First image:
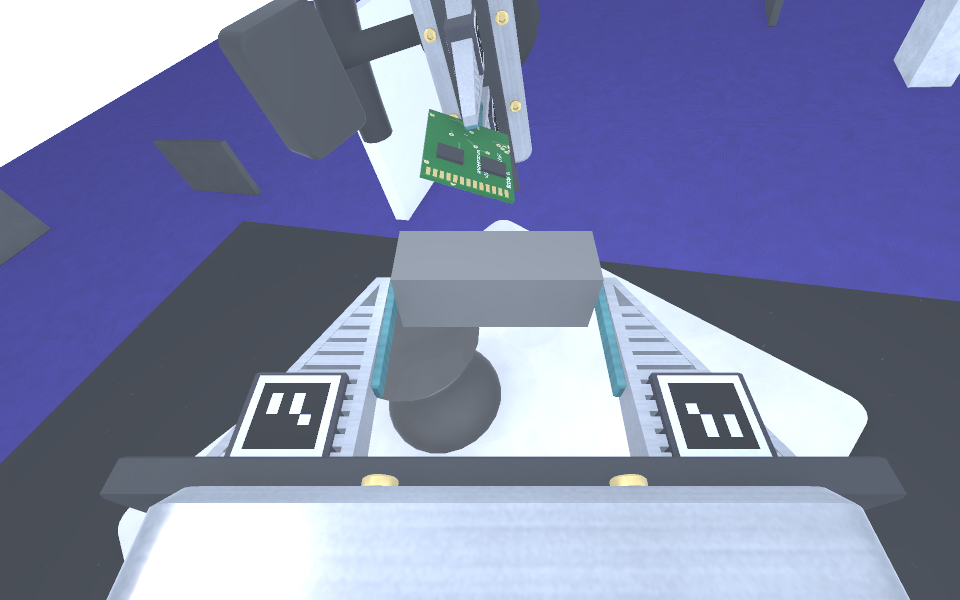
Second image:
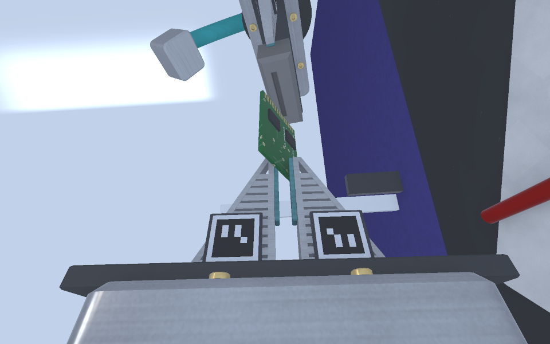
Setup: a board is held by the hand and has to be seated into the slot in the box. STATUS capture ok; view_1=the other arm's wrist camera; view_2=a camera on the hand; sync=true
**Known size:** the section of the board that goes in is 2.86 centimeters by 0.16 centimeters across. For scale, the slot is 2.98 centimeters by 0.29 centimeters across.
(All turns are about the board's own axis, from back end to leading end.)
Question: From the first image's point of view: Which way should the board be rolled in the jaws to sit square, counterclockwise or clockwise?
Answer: Counterclockwise
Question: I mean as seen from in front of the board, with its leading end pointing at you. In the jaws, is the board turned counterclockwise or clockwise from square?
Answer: Clockwise
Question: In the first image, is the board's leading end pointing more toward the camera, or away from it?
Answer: Toward
